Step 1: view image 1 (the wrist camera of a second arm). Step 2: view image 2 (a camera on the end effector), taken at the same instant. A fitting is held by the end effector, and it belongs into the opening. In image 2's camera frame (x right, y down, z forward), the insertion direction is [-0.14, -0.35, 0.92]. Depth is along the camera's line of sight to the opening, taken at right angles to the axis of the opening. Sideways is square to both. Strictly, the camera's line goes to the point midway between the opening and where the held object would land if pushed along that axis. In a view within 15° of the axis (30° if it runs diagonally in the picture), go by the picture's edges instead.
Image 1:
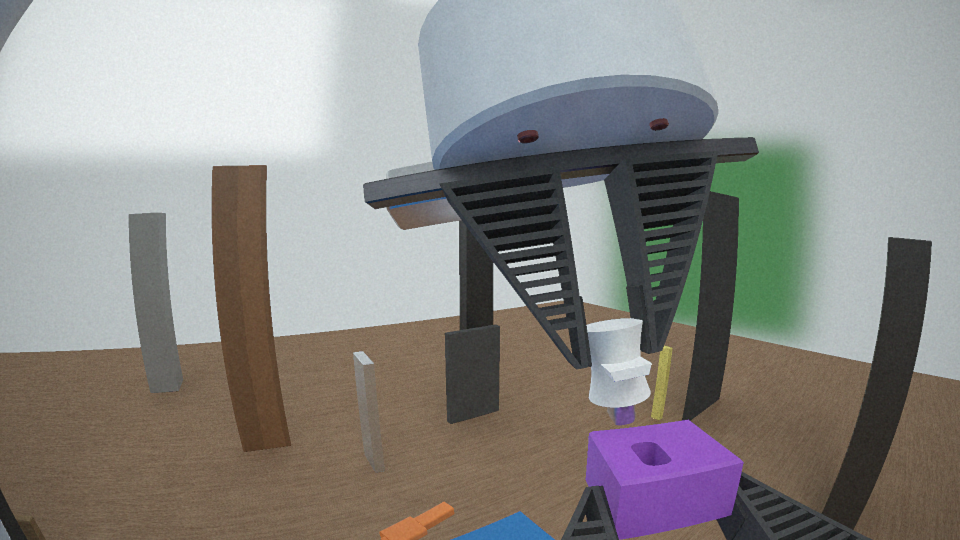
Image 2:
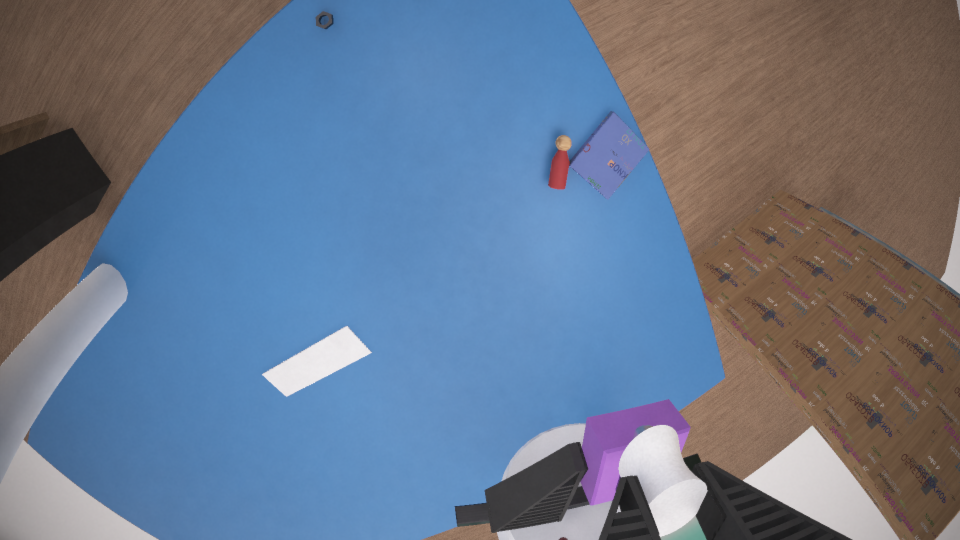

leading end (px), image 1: (621, 418)
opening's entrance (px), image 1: (650, 453)
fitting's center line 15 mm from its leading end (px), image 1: (616, 368)
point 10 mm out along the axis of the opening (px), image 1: (654, 415)
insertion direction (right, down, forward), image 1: [0.01, 1.00, -0.01]
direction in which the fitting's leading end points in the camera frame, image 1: [0.15, 0.99, -0.07]
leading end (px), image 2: (640, 439)
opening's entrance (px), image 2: (627, 479)
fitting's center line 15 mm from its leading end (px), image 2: (657, 475)
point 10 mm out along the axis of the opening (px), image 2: (639, 502)
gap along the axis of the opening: 1.3 mm
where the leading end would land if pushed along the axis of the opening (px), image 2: (639, 436)
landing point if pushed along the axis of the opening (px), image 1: (621, 422)
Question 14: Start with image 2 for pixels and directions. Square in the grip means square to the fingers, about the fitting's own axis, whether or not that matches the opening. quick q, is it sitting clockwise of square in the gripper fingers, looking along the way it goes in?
yes
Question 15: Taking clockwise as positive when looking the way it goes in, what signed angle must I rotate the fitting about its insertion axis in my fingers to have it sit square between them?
-4°
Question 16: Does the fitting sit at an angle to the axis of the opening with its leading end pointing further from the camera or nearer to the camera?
further
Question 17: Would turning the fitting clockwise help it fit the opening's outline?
No.
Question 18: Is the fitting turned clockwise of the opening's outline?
Yes.
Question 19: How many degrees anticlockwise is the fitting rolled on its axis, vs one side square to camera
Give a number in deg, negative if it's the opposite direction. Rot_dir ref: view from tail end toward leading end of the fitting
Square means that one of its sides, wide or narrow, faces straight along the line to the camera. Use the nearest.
-32
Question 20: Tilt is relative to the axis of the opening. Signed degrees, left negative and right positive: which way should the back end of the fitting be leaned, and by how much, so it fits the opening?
+5°
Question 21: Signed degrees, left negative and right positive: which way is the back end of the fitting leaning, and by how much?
-5°
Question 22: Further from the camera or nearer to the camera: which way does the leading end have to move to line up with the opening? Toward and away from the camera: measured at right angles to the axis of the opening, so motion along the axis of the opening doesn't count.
further
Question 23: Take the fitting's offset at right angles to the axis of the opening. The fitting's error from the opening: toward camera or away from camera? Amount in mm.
Toward camera, 19.0 mm.
